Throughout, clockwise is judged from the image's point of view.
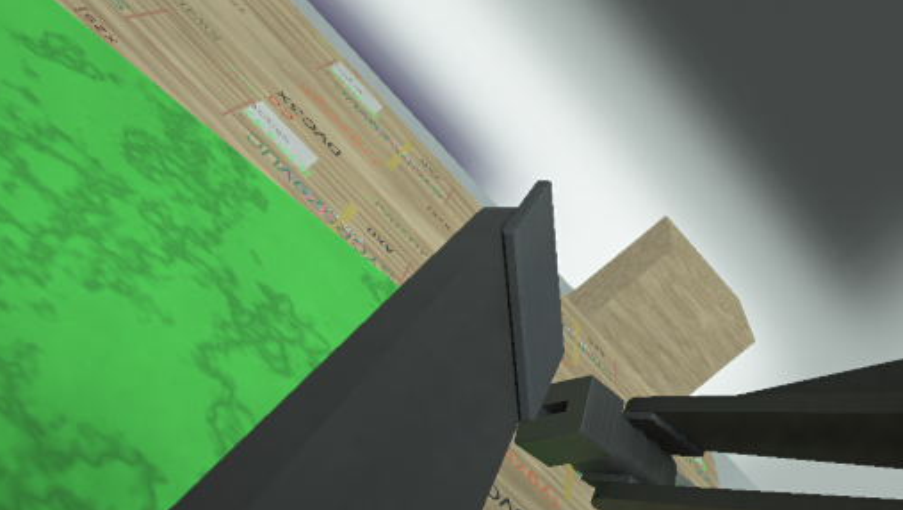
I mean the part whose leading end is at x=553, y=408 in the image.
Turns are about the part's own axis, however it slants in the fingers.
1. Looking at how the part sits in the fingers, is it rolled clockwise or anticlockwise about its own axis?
anticlockwise
